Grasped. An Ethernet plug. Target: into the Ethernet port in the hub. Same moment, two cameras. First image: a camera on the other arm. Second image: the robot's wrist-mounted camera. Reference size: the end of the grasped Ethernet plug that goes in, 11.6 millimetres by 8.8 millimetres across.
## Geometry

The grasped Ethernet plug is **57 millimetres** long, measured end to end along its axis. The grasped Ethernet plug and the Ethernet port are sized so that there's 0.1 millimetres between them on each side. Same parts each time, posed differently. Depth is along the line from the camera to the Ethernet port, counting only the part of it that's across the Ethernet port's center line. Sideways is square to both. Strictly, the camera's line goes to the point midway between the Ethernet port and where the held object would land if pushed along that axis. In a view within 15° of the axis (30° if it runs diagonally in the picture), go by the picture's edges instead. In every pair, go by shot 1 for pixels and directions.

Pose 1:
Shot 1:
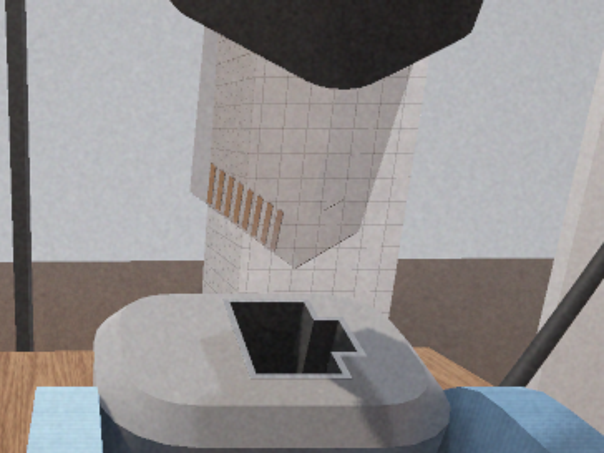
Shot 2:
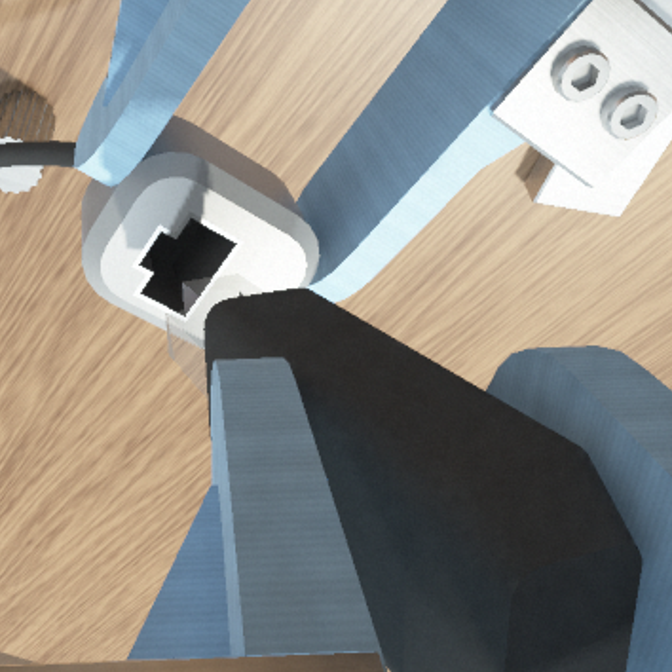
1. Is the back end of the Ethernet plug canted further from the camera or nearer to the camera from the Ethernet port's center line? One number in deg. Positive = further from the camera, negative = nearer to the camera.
-17
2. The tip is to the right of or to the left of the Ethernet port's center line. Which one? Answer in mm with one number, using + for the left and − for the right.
2.6
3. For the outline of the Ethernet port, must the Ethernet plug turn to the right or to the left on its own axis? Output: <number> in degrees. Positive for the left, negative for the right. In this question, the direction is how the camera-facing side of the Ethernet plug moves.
34
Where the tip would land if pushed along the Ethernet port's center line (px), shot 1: (251, 330)

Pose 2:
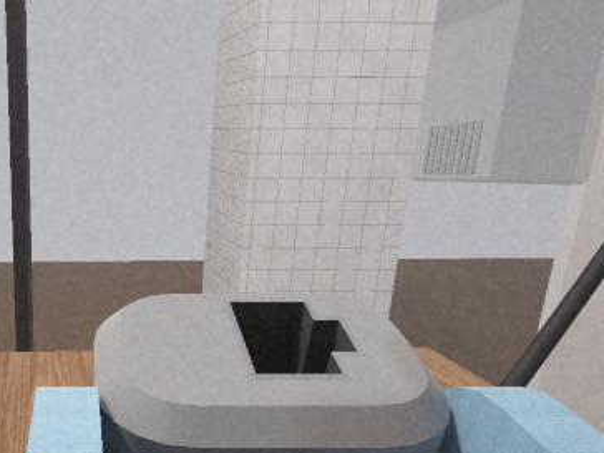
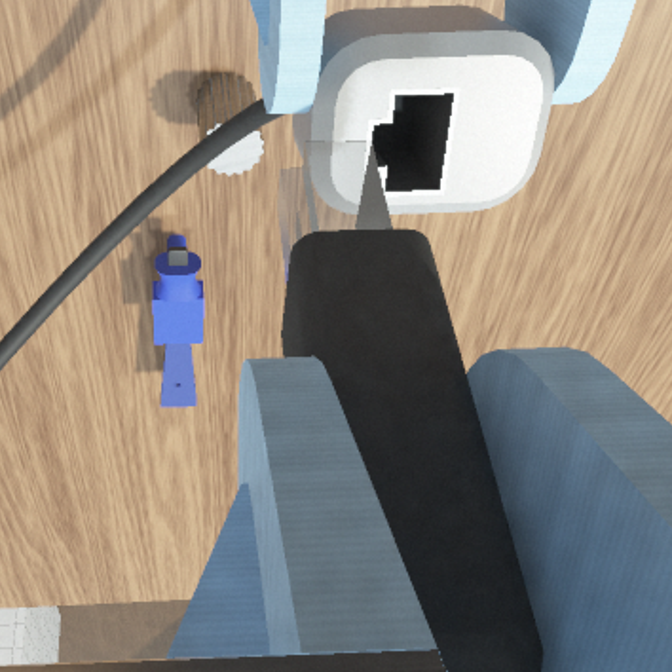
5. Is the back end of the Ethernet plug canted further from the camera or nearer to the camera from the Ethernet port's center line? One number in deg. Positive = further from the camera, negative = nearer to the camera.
18
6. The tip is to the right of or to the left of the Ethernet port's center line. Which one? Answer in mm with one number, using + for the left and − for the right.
-12.0
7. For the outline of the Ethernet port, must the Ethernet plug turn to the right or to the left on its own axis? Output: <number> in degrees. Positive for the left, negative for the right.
0
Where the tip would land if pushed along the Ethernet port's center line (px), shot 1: (435, 340)

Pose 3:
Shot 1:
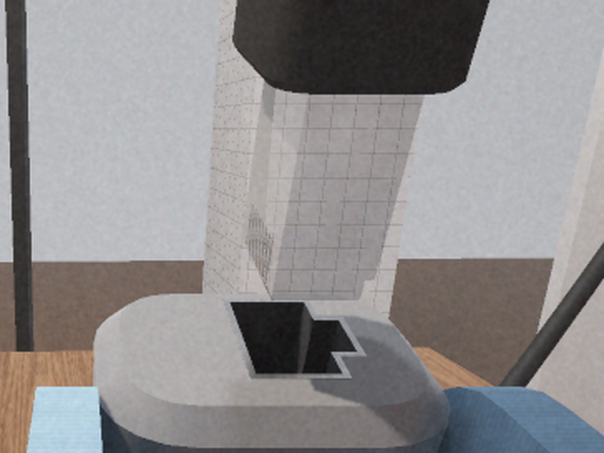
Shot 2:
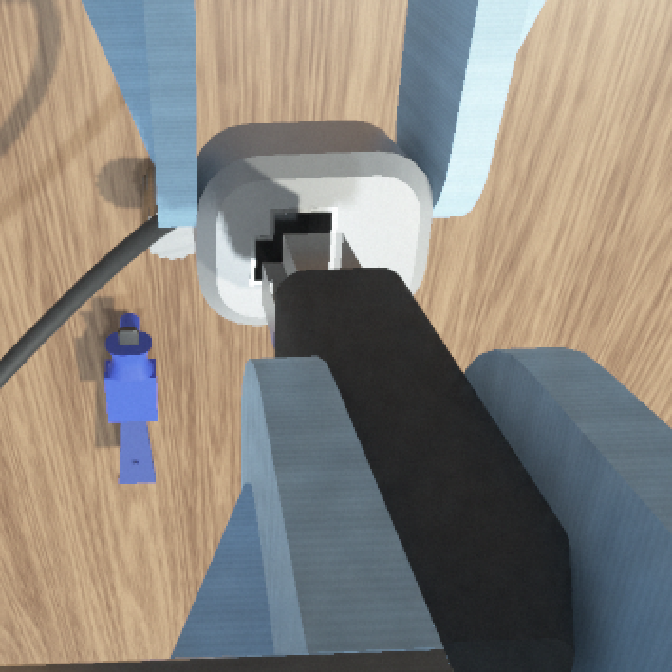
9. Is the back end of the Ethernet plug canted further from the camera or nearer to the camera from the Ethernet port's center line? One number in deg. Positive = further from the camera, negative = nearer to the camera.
0
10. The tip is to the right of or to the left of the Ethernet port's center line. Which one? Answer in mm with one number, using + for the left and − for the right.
0.0
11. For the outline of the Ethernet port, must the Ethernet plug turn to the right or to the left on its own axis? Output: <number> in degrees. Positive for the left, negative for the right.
0
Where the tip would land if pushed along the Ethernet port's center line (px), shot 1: (281, 336)

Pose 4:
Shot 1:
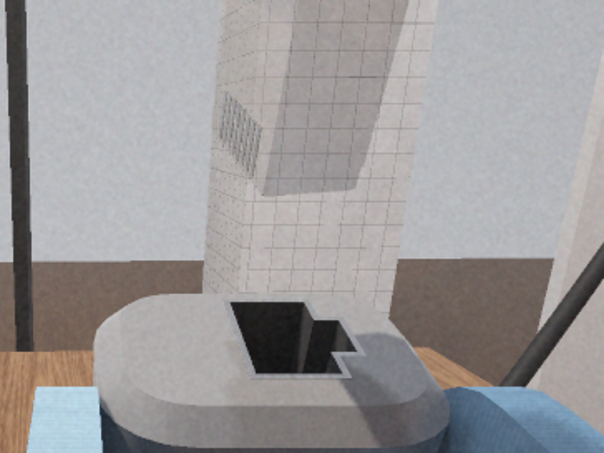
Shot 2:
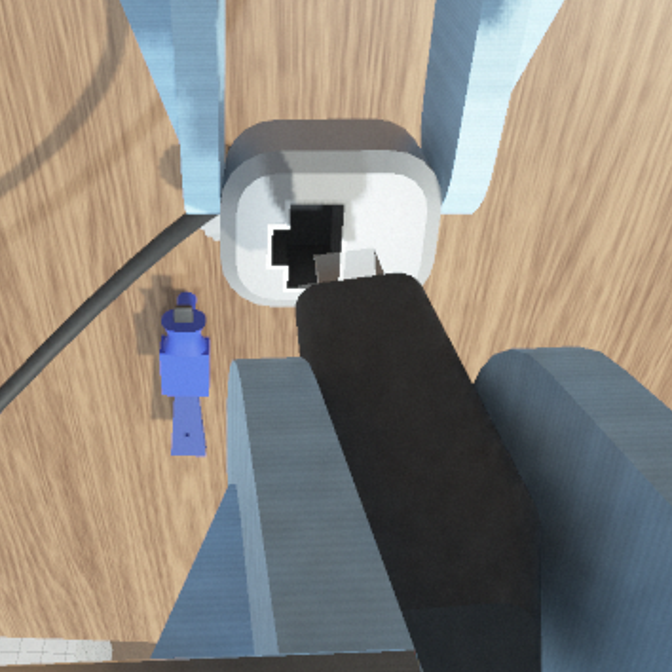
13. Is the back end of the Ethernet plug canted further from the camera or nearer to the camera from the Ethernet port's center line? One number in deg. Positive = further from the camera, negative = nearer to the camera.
-5
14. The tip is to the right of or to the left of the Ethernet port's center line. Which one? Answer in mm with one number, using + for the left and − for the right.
2.8
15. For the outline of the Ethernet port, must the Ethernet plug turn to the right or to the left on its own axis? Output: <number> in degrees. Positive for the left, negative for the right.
9
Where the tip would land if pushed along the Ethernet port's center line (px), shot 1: (247, 336)

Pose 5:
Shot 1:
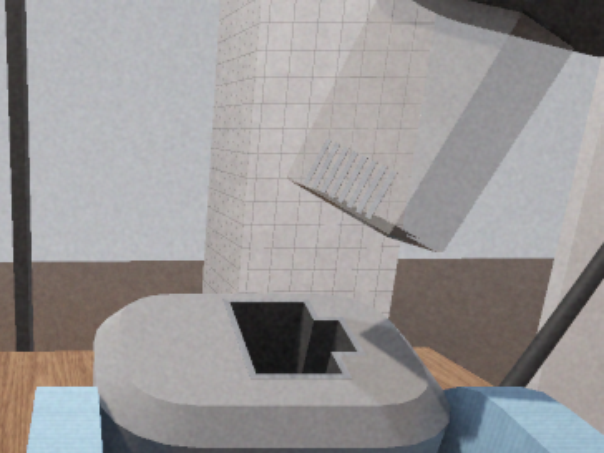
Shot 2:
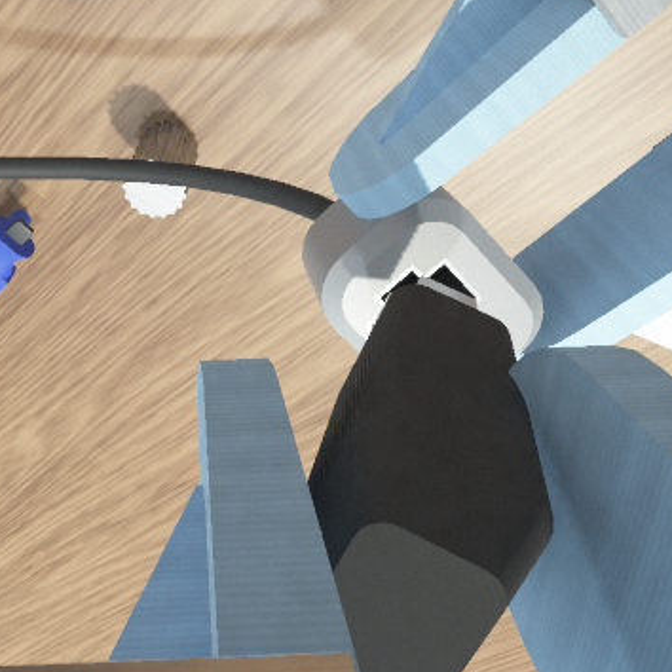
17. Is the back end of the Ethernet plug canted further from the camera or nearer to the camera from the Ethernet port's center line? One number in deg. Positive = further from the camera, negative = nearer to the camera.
14
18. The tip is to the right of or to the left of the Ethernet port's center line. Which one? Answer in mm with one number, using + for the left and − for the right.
-3.9
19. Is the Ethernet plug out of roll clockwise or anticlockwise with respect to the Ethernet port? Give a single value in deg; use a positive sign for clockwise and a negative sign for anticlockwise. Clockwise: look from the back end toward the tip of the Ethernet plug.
-24
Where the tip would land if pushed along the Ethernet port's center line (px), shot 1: (331, 333)
